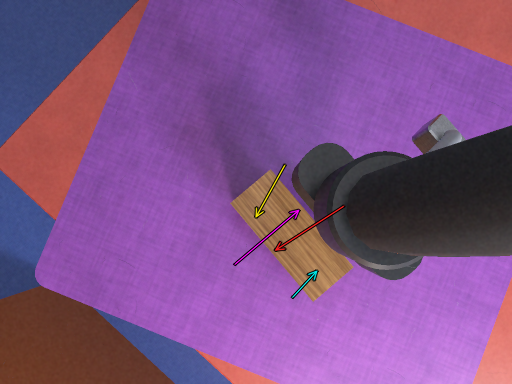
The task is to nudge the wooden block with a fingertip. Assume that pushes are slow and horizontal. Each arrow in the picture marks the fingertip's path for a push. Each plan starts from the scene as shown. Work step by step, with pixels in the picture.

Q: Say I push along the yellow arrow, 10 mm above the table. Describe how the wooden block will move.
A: Center of mass: [288, 233]
Path: [284, 165] to [256, 216]
Looking along the push, its line passes 39 mm right of the center of mass.
Pushing on the right turns it counterclockwise.
Answer: It slides, and turns counterclockwise by about 35° (seen from above).

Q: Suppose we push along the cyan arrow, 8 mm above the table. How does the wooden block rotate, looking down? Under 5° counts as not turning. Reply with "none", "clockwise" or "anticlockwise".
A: Center of mass: [288, 233]
Path: [292, 297] to [316, 271]
Looking along the push, its line passes 54 mm right of the center of mass.
Pushing on the right turns it counterclockwise.
Answer: anticlockwise
